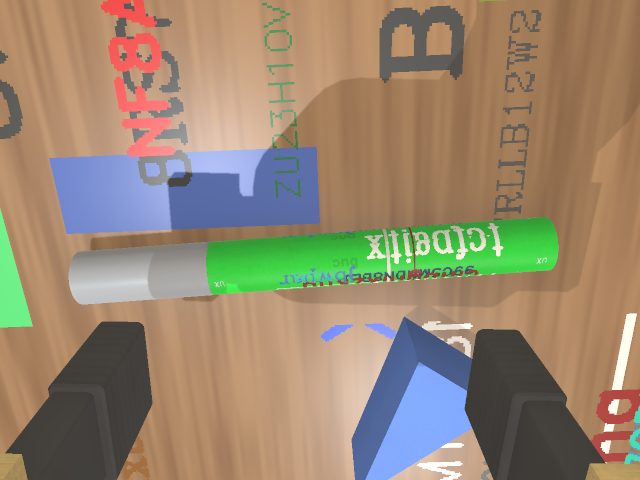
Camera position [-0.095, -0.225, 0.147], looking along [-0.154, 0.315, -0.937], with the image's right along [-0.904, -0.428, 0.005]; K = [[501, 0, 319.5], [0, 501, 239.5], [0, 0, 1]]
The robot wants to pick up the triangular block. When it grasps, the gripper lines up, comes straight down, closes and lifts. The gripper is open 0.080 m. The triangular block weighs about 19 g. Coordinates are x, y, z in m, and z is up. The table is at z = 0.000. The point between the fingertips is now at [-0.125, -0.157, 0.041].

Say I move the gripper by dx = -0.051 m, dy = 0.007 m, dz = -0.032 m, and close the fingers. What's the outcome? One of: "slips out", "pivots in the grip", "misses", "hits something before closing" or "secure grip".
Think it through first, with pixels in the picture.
Open fingertips: [322, 380] and [563, 385]
Their height above the table: 0.009 m
Way in: clear.
The fingers overlap it by 0.017 m from their tips.
Width at the pads: 0.032 m
Once gripped, the pads press on it head-on.
Weight: about 19 g
Center of mass: [415, 398], 0.006 m horizontally from the middle of where it's gripped
The pads can hold that.
Answer: secure grip

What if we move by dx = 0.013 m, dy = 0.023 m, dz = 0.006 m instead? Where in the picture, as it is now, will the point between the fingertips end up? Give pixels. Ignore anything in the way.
[224, 437]

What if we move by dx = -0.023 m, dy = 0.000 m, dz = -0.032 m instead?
[376, 334]

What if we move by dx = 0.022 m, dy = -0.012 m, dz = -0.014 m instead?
[252, 269]

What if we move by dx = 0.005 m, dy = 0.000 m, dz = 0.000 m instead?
[292, 361]

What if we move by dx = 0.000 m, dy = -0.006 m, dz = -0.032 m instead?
[319, 293]
